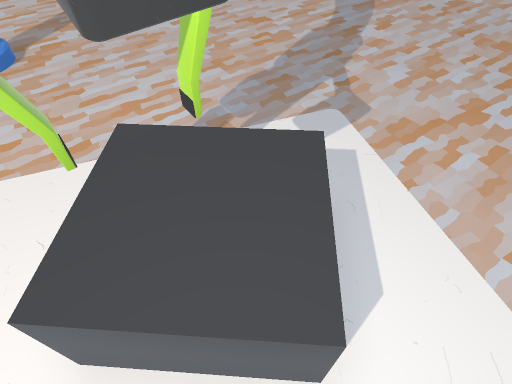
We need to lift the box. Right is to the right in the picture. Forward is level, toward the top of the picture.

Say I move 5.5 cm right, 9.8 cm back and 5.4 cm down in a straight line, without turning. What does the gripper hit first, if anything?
The box
